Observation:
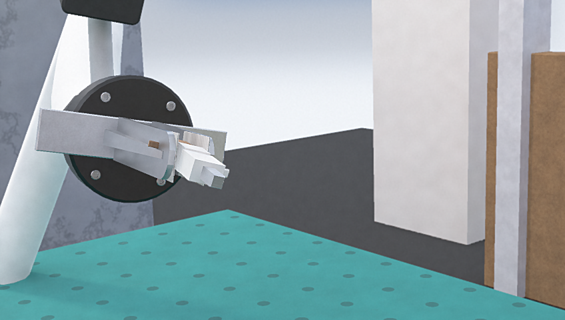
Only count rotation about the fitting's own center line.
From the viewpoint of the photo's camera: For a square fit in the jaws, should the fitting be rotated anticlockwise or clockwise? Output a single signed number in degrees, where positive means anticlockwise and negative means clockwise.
7
